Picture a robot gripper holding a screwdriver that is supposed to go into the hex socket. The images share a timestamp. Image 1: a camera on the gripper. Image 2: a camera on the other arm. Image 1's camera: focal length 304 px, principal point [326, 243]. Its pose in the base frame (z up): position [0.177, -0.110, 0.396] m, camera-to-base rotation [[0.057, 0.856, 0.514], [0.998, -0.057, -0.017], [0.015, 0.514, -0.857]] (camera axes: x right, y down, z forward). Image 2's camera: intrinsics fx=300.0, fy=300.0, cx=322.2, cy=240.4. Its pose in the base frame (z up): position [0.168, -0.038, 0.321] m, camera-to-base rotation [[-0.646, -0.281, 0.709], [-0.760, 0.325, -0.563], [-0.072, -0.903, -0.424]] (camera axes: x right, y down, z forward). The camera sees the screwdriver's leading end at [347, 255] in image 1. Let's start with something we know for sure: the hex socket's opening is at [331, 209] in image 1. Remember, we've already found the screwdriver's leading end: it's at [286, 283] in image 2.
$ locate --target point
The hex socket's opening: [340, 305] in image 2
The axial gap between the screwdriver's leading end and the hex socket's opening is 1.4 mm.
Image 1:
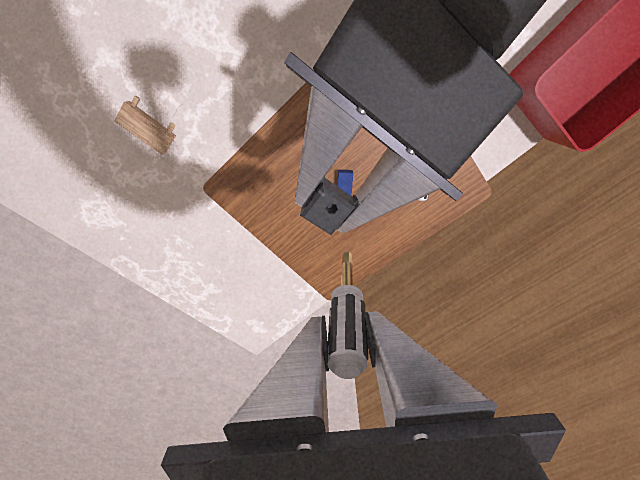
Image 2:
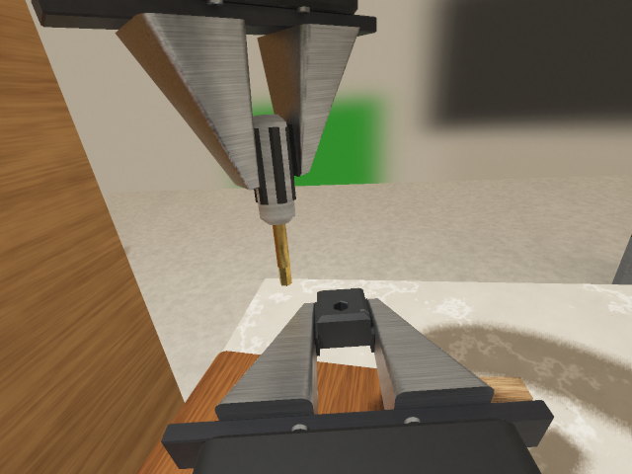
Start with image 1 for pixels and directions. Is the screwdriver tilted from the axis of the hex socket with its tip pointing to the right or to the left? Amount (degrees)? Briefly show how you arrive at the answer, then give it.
Tip at [347, 255]
50 mm back along its center line: [347, 319]
If it were straight, that would be at [353, 314]
The difference has a component of 6.2 px to the left
At about 2.1 px/mm, that's 6.2 / 2.1 = 3.0 mm
Its rear end leans asin(3.0 / 50) = 3° that way, so its tip points to the right
Answer: Right, 3°

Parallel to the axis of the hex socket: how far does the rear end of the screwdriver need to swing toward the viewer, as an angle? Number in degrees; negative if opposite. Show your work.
Tip at [347, 255]
50 mm back along its center line: [347, 319]
If it were straight, that would be at [353, 314]
The difference has a component of 5.0 px away from the viewer
At about 1.51 px/mm, that's 5.0 / 1.51 = 3.3 mm
Its rear end leans asin(3.3 / 50) = 4° that way, so its tip points toward the viewer
Answer: 4

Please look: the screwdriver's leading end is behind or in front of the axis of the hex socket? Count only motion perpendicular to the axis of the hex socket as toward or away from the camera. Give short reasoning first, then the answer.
Image 1: tip at [347, 255], hex socket at [331, 209]
Image 2: tip at [286, 283], hex socket at [340, 305]
Let g be the gap along the axis, d the offset away from image 1's camera, and s the offset to the right in image 1
s ≈ 7.1 mm
In image 1 it looks 28.4 mm out along the axis: 0.43 g + 0.9 d - 0.04 s = 28.4
In image 2 it looks 11.7 mm out along the axis: 0.81 g + 0.43 d - 0.4 s = 11.7
Solving: g = 1.4 mm, d = 31.2 mm
Answer: Behind

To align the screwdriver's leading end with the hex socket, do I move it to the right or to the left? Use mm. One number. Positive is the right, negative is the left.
-7.1

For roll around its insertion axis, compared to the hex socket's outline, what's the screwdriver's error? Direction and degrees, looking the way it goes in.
Counterclockwise 20°

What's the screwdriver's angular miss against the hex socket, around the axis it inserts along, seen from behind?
20 degrees counterclockwise
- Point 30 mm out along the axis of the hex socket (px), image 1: [332, 236]
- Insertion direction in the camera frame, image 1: [0.00, -0.53, 0.85]
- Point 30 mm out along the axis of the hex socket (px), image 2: [337, 243]
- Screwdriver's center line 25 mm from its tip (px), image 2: [280, 236]
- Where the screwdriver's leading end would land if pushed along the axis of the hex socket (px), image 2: [286, 286]
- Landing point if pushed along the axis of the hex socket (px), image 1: [347, 253]

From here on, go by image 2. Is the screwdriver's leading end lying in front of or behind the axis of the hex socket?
Behind

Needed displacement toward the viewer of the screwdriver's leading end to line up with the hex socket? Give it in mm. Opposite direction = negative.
20.7

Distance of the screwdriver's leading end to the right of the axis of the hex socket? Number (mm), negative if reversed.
-24.3

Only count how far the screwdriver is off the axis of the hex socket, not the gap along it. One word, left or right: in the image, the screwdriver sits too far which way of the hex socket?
left
